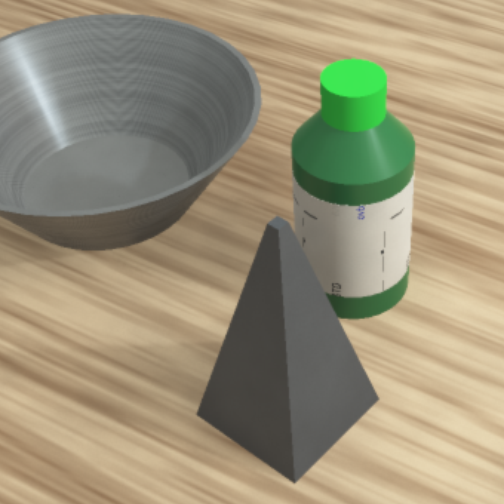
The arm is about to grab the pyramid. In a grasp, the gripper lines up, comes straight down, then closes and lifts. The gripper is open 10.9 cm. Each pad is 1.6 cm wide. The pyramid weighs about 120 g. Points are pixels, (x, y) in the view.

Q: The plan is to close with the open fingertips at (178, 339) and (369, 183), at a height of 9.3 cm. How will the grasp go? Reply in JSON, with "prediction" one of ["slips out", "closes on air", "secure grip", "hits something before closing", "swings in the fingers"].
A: {"prediction": "secure grip"}
